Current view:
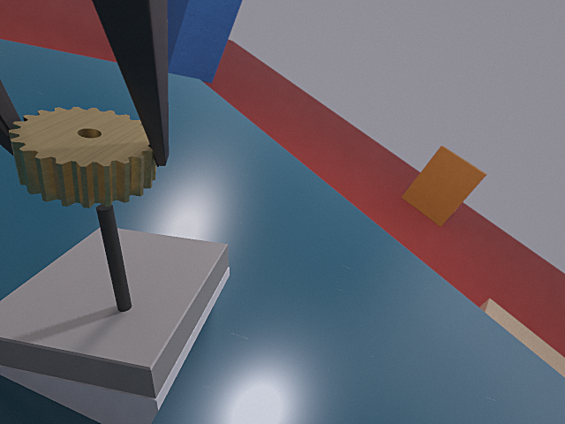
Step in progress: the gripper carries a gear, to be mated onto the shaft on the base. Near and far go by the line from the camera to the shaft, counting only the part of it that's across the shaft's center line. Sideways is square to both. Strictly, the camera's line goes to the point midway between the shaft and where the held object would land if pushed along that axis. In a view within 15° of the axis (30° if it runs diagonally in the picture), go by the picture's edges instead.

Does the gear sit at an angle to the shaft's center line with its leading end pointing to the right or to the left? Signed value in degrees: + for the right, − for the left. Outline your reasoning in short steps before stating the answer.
Leading end at (92, 172)
10 mm back along its center line: (90, 146)
If it were straight, that would be at (86, 143)
The difference has a component of 3.6 px to the right
At about 3.38 px/mm, that's 3.6 / 3.38 = 1.1 mm
Its tail end leans asin(1.1 / 10) = 6° that way, so its leading end points to the left
Answer: -6
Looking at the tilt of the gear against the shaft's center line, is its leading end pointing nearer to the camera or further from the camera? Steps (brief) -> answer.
Leading end at (92, 172)
10 mm back along its center line: (90, 146)
If it were straight, that would be at (86, 143)
The difference has a component of 1.8 px nearer to the camera
At about 0.82 px/mm, that's 1.8 / 0.82 = 2.2 mm
Its tail end leans asin(2.2 / 10) = 13° that way, so its leading end points further from the camera
Answer: Further
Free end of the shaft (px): (104, 207)
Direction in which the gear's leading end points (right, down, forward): [-0.25, 0.79, 0.56]
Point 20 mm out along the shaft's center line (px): (93, 154)
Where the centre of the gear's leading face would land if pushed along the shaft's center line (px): (99, 206)
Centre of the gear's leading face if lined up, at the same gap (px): (97, 172)
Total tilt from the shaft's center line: 14°
